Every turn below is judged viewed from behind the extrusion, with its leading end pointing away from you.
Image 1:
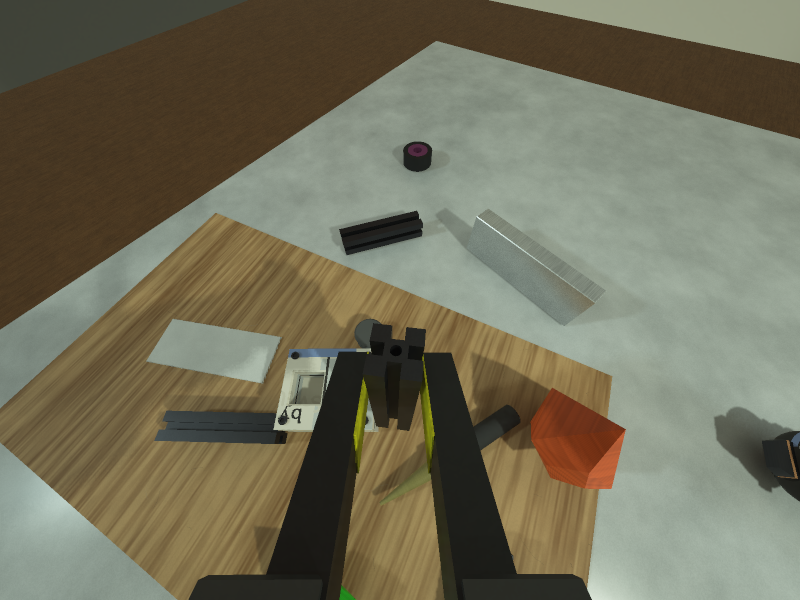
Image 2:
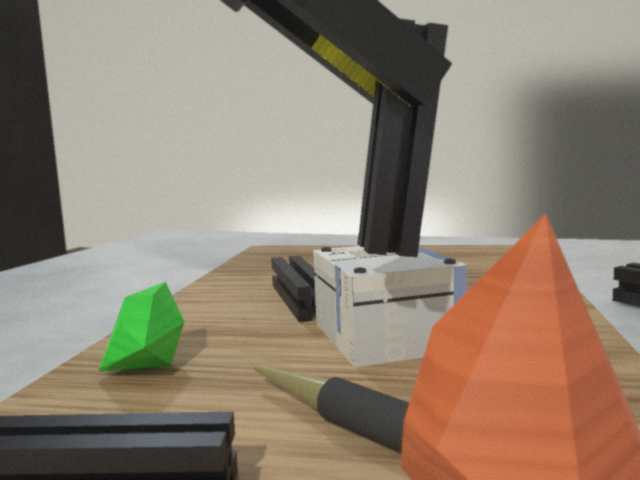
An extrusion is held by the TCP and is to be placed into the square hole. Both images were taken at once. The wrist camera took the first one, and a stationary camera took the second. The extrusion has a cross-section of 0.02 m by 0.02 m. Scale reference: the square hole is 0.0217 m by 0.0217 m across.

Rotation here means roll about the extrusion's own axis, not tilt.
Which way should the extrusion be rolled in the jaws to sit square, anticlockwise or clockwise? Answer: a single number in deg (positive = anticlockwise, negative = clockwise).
7
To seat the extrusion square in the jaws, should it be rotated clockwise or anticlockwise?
anticlockwise
